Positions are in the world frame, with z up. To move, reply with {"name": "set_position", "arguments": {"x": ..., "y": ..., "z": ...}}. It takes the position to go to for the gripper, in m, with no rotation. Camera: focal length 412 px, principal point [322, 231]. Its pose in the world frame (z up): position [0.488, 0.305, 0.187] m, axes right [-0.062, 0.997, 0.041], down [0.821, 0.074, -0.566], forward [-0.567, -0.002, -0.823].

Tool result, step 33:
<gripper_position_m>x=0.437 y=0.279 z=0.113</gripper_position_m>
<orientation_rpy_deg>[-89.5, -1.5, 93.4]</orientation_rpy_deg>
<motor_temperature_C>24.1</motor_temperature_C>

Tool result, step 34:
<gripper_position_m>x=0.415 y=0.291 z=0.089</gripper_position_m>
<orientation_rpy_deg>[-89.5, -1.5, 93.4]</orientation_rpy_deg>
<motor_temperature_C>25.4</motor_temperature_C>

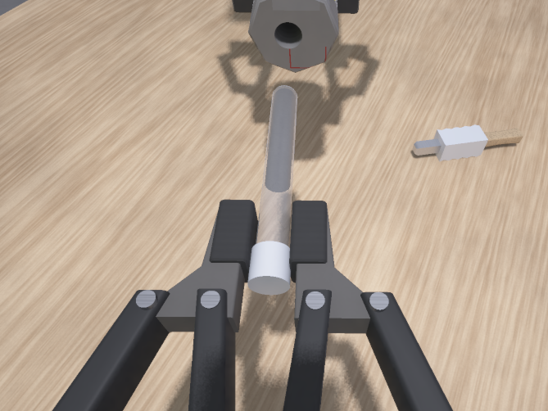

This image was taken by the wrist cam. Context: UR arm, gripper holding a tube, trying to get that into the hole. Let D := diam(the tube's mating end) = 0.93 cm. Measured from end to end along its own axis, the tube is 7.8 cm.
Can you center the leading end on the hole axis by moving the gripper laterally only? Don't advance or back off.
{"name": "set_position", "arguments": {"x": 0.415, "y": 0.291, "z": 0.096}}

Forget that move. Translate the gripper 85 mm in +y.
{"name": "set_position", "arguments": {"x": 0.415, "y": 0.376, "z": 0.089}}
